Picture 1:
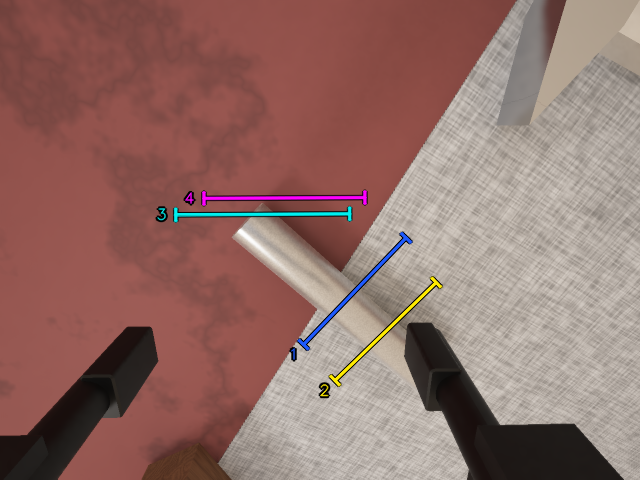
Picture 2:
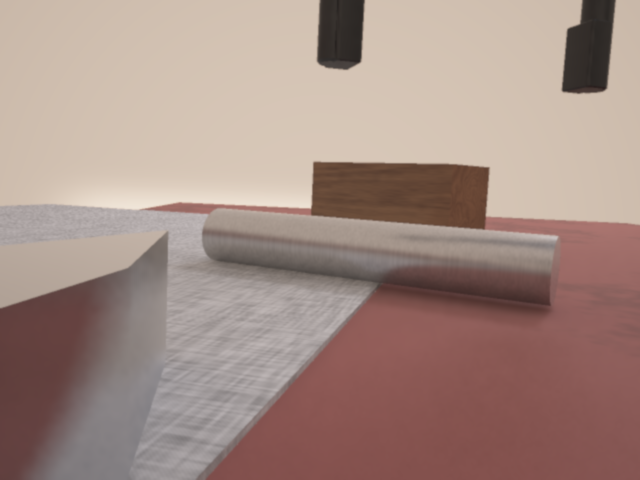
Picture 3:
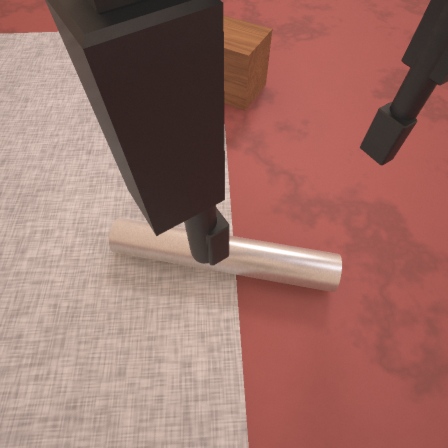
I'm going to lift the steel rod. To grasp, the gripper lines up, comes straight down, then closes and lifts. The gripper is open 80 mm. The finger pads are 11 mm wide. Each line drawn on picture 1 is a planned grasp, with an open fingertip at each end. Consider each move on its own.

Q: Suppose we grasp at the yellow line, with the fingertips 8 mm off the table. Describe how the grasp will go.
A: It's held firmly, and lifts cleanly.

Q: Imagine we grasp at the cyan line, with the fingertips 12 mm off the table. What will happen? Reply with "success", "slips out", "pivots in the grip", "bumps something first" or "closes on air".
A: slips out
